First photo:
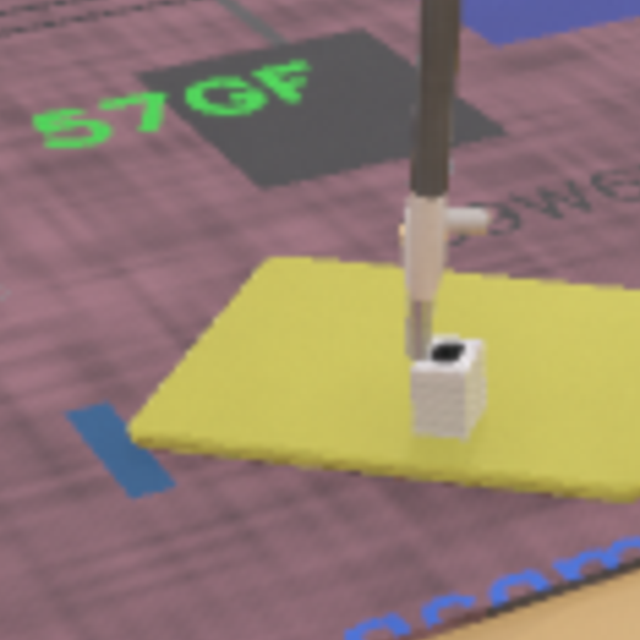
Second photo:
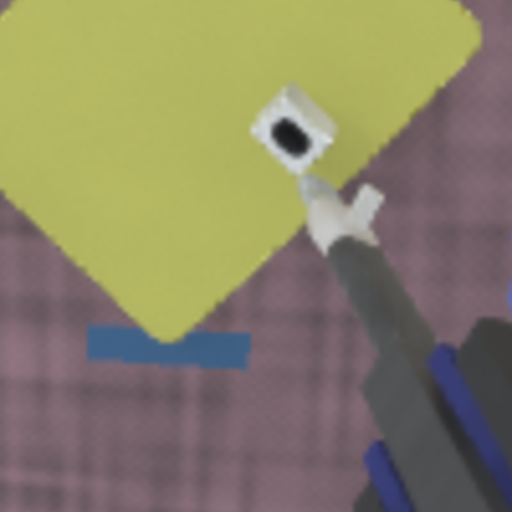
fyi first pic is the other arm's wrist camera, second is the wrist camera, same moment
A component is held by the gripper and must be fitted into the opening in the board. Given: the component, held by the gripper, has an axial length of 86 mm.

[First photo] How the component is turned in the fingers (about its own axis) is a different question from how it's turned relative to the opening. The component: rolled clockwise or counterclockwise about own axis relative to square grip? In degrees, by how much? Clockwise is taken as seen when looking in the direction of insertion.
Unclear from this view: somewhere between 19° clockwise and 12° counterclockwise. A closer look or another angle would help.

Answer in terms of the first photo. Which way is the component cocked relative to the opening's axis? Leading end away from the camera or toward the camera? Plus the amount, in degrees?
Away, 15°

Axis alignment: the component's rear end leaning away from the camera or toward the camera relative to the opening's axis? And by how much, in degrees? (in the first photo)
Toward, 15°

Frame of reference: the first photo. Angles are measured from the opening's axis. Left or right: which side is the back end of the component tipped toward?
Right

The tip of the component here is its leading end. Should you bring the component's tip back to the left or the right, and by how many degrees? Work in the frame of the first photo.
The right, 5°

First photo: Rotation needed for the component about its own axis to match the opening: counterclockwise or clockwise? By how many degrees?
Hard to tell from this view: probably between 32° clockwise and 1° clockwise. I'd look again from closer, or from another side.

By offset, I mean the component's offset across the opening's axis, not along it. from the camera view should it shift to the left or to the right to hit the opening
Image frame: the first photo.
to the right

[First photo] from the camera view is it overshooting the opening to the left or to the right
to the left

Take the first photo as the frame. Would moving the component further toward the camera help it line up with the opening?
No

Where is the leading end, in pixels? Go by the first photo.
(417, 348)

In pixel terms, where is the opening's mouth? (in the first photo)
(447, 352)

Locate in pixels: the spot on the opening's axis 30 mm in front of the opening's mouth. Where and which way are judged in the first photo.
(435, 102)

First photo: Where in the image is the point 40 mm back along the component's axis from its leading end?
(438, 47)

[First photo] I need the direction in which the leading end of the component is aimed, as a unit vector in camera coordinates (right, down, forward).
[-0.12, 0.72, 0.69]

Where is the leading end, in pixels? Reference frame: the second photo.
(314, 187)

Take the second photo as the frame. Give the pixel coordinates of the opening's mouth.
(291, 138)

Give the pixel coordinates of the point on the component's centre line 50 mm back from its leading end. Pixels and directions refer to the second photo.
(416, 362)

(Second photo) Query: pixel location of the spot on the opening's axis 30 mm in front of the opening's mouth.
(265, 216)

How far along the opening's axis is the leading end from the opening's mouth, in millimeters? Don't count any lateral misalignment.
3.4 mm

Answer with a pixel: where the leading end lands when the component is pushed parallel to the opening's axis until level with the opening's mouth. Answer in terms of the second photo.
(316, 179)

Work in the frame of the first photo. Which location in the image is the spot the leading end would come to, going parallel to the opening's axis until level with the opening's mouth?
(418, 375)

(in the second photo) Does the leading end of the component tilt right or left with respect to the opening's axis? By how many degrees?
Left, 15°

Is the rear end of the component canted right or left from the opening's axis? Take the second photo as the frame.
Right
